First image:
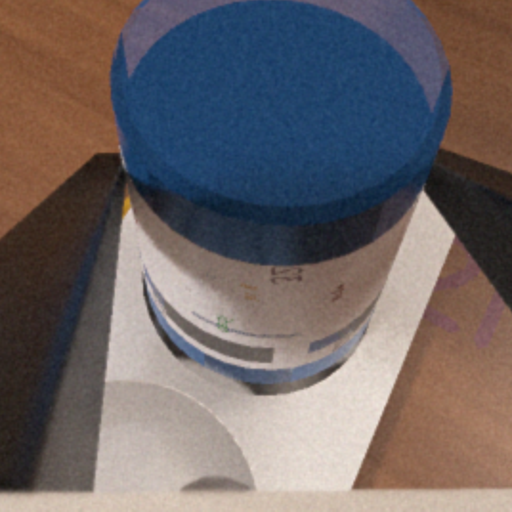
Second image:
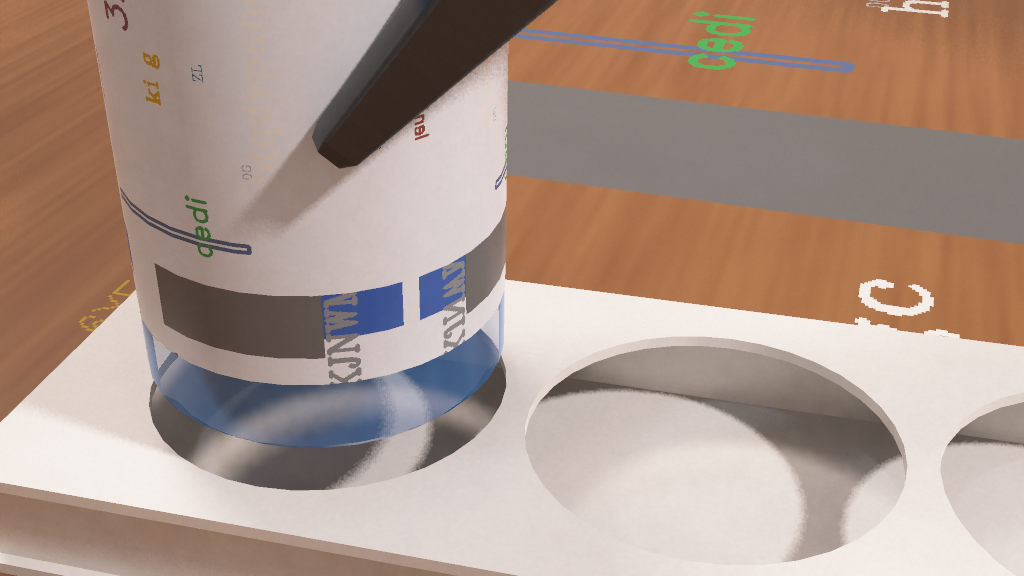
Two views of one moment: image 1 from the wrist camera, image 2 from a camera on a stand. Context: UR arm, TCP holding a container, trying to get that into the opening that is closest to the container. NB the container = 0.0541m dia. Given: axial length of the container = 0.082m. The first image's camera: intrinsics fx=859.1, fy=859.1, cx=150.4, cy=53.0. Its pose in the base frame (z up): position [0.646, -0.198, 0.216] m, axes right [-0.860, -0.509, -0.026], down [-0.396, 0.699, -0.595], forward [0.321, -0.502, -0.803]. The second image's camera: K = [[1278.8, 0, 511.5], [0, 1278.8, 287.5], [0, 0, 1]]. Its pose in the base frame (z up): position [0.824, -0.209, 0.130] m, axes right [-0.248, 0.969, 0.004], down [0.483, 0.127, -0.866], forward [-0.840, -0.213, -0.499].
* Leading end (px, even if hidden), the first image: (259, 267)
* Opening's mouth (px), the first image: (257, 276)
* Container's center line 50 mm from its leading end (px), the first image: (269, 162)
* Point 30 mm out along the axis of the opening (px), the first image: (267, 221)
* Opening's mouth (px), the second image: (330, 378)
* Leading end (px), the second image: (329, 344)
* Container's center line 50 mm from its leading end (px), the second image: (306, 38)
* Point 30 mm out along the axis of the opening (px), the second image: (316, 207)
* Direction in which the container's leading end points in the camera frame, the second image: [-0.01, 0.85, 0.53]
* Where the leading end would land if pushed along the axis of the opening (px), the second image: (332, 377)
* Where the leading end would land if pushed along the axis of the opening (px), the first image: (258, 277)
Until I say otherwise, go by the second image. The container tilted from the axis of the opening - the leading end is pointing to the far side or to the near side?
Far side
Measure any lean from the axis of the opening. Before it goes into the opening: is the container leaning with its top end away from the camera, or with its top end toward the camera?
toward
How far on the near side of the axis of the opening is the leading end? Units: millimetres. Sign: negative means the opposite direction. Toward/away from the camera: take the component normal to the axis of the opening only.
-0.2
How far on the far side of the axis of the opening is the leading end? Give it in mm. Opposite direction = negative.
+0.2
